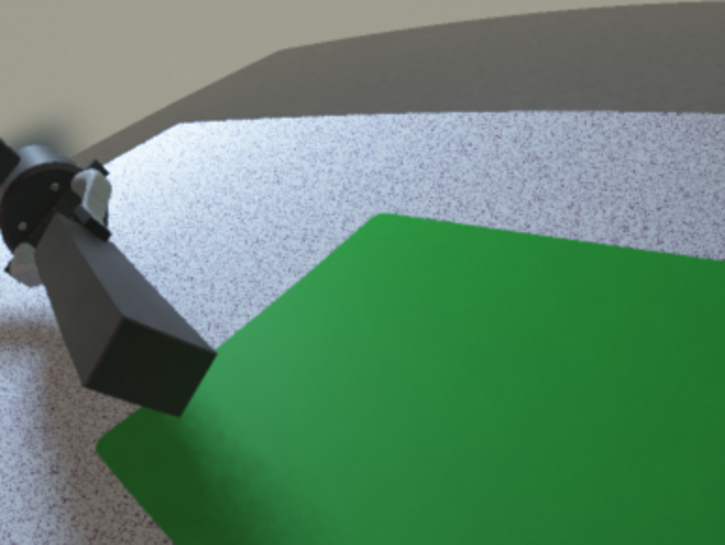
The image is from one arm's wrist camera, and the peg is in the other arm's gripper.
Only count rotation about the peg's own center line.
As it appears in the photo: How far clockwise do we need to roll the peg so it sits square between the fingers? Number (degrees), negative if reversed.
11
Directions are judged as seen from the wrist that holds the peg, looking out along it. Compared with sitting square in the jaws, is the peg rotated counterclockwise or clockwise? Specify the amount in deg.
11 degrees clockwise
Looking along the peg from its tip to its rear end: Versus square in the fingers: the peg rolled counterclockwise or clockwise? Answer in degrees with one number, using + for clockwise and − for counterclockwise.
-11
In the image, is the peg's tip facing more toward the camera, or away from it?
Toward
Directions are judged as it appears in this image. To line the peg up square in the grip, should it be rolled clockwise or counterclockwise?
Clockwise
